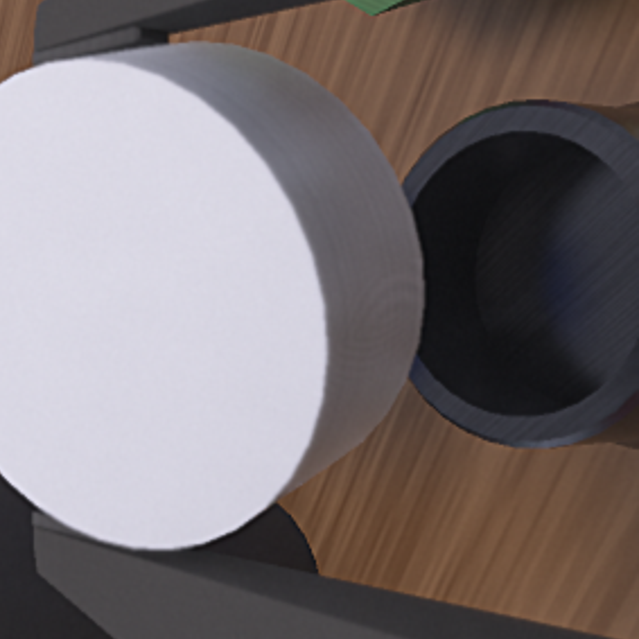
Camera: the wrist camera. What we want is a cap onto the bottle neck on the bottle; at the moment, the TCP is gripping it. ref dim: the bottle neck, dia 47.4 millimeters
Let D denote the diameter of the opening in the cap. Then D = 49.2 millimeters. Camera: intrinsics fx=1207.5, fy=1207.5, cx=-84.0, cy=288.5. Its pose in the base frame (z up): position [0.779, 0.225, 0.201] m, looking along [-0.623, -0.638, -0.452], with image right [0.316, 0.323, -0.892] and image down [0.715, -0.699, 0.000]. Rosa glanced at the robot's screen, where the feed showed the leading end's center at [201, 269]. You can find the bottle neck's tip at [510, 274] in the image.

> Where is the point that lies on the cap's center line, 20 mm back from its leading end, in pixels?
[97, 309]

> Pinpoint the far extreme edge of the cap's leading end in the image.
[33, 280]

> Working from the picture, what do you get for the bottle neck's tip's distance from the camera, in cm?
18.3 cm

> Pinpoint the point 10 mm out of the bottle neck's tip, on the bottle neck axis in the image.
[459, 273]

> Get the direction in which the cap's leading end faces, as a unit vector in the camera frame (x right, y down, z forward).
[0.71, -0.22, 0.67]

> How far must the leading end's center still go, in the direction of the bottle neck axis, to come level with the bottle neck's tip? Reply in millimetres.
52.9 mm

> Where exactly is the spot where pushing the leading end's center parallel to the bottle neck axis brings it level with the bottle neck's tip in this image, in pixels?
[505, 272]

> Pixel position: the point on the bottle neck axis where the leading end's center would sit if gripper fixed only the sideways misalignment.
[205, 271]

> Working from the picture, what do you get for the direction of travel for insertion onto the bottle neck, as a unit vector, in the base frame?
[0.00, 0.00, -1.00]

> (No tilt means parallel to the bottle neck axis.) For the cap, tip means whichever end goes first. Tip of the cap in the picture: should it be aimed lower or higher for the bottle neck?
lower

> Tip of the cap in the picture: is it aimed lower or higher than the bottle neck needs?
higher

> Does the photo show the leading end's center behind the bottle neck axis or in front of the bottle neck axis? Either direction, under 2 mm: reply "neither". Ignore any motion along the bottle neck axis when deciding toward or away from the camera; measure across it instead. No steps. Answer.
neither

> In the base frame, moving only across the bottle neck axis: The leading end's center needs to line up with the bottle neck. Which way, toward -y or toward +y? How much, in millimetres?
+y, 0.3 mm

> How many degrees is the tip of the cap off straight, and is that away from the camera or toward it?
17.0°, away from the camera

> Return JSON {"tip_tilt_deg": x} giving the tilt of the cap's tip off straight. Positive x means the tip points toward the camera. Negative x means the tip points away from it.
{"tip_tilt_deg": -17.0}

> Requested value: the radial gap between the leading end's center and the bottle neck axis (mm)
0.8 mm
